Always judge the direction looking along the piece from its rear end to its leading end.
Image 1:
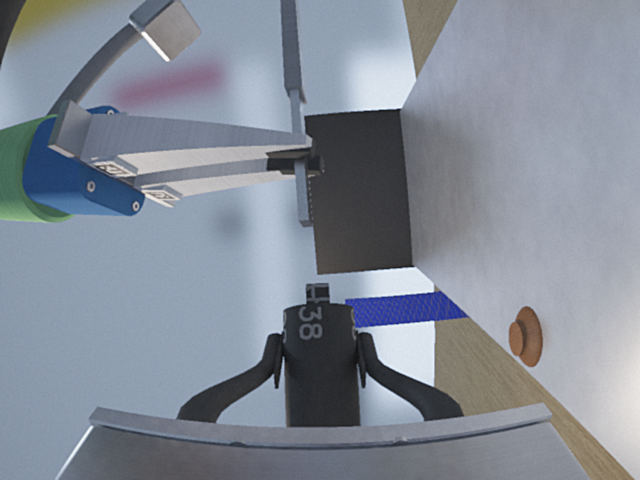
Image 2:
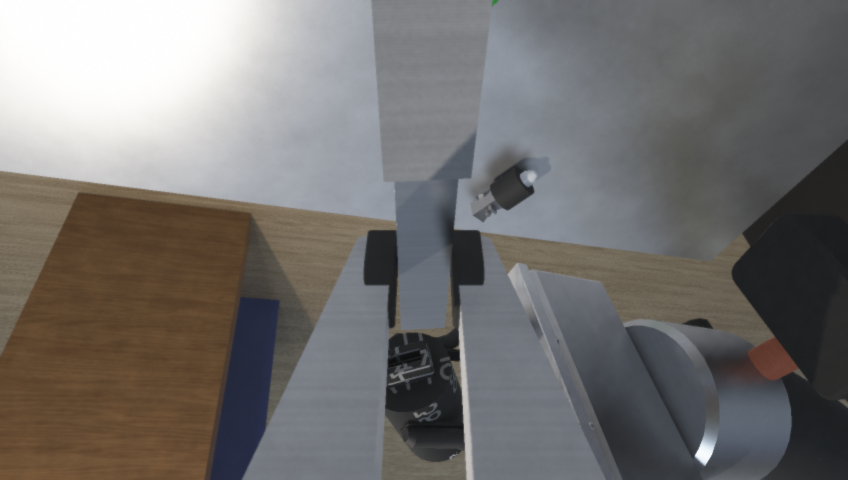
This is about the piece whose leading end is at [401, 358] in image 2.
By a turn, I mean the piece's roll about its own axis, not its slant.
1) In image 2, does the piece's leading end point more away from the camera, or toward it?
Toward
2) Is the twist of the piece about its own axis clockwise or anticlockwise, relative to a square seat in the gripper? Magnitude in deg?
0°
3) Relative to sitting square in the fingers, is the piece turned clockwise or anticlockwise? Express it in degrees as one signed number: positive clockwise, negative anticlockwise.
0
